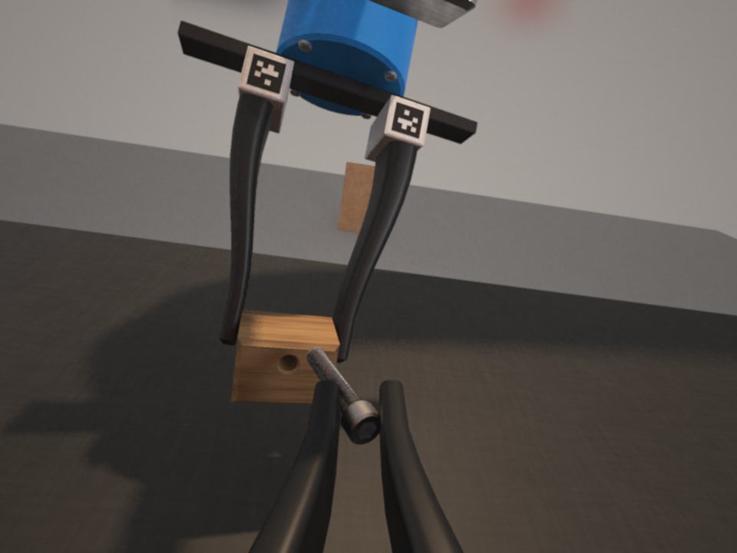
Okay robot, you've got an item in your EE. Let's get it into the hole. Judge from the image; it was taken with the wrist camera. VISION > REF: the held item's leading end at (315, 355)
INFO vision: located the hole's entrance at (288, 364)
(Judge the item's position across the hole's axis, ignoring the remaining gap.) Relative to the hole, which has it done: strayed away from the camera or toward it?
toward
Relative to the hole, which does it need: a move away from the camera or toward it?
away
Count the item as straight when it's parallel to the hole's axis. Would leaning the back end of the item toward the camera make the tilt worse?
No
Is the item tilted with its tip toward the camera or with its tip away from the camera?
It's tilted 2° with its tip toward the camera.
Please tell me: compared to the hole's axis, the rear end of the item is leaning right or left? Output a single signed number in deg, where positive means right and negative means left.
14
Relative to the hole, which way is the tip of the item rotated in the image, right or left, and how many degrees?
Left, 14 degrees
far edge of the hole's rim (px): (289, 372)
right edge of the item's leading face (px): (323, 352)
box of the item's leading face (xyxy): [306, 347, 323, 363]
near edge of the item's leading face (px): (314, 347)
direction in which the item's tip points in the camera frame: [-0.45, -0.33, 0.83]
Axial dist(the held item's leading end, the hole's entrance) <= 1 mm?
no
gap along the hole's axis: 11 mm
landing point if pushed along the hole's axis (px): (312, 338)
